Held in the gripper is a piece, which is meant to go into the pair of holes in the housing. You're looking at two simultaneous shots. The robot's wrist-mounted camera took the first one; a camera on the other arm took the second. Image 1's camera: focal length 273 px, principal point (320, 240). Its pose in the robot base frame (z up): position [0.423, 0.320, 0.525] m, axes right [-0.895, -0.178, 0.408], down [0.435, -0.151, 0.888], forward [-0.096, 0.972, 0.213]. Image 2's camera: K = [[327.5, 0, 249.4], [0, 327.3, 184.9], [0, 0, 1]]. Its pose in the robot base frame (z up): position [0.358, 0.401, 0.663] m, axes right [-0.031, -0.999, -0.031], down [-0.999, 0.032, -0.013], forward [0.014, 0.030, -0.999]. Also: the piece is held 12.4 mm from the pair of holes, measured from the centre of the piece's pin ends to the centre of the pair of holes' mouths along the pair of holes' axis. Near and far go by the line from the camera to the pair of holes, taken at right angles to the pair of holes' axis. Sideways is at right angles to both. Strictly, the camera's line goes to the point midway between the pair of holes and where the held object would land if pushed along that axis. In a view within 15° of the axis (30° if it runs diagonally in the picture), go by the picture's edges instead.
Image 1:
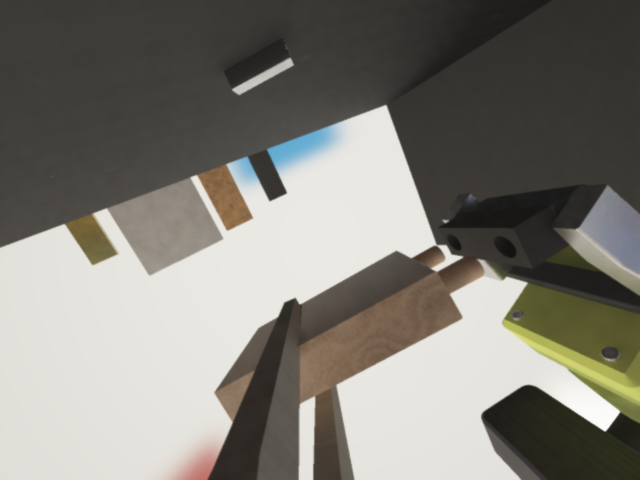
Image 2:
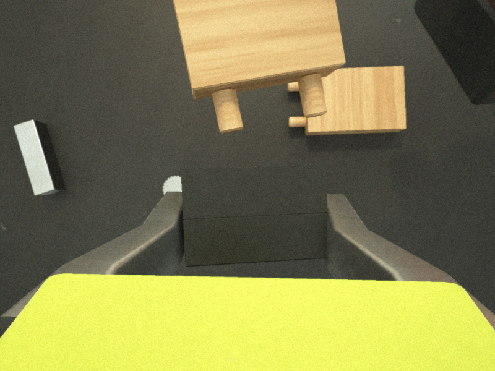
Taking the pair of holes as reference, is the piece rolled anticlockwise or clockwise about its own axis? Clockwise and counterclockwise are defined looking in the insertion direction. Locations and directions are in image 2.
Anticlockwise

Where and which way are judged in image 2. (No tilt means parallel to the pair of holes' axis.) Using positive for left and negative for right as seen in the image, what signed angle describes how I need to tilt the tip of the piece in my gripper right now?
9°

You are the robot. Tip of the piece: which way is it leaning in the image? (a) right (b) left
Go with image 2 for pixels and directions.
a

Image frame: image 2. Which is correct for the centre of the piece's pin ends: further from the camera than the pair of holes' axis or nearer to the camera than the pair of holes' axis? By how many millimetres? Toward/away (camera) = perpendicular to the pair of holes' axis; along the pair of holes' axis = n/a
Further, 3.7 mm

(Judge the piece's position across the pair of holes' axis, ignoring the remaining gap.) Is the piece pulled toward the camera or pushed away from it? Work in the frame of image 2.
pushed

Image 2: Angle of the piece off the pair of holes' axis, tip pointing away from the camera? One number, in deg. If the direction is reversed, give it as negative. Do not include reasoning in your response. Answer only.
2

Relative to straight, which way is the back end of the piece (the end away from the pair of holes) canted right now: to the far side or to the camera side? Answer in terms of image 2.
Camera side

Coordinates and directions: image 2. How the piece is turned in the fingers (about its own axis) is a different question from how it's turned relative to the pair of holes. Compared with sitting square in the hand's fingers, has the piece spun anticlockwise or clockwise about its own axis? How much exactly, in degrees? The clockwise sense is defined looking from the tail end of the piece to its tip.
Anticlockwise, 17°
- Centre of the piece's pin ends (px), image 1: (456, 257)
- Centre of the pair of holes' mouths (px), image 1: (476, 244)
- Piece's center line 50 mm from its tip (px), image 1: (321, 331)
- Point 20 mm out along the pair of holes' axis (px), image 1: (428, 273)
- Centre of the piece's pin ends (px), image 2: (274, 123)
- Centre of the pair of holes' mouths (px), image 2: (252, 166)
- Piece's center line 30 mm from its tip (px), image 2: (254, 19)
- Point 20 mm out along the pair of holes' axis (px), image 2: (250, 95)
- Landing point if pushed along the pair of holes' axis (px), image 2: (275, 165)
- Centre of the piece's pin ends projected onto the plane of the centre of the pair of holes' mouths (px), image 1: (487, 238)
